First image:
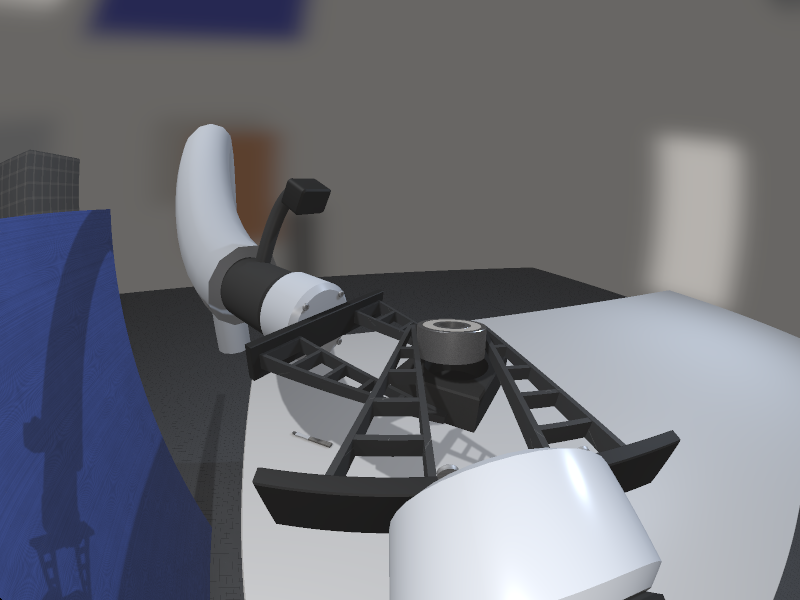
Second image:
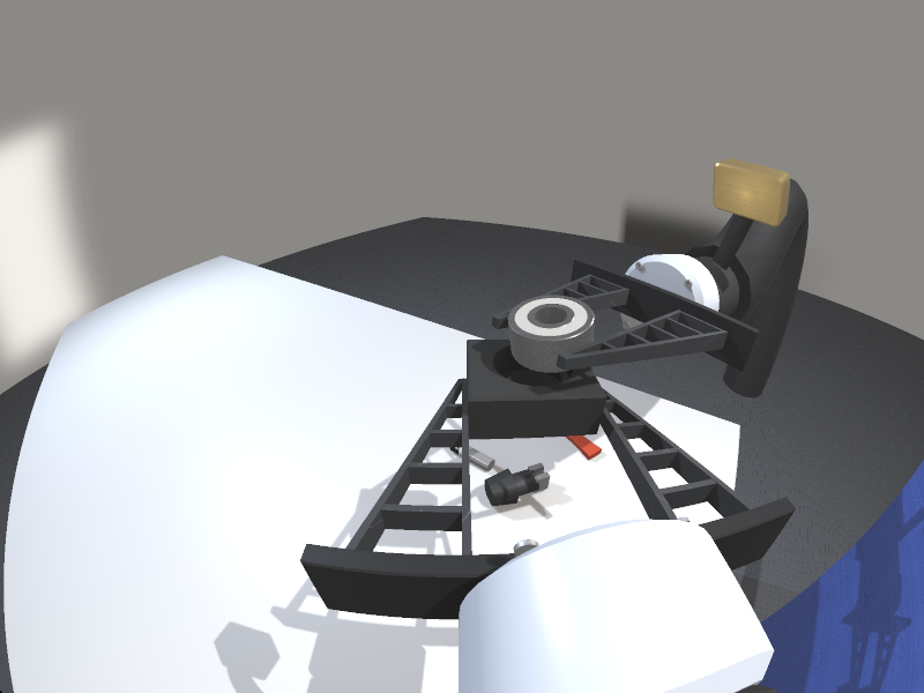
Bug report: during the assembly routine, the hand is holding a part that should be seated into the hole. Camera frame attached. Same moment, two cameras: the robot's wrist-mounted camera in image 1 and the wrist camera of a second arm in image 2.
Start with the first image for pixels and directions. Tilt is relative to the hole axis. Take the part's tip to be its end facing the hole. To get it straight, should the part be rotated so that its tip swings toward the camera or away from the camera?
Away from the camera

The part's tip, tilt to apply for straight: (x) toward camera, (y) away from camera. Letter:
y

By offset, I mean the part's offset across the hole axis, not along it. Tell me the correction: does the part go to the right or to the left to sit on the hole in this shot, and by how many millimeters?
To the right, 3.3 millimeters

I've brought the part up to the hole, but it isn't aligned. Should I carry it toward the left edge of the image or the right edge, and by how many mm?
The right edge, 3.3 mm

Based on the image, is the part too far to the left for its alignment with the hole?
Yes

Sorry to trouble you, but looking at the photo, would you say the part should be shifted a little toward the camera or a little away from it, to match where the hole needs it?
away

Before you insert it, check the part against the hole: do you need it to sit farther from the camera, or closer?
Farther

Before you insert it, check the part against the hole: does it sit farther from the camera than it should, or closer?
Closer

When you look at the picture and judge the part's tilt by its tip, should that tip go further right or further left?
The tip should go further left.

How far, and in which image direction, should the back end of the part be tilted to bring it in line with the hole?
2° to the right
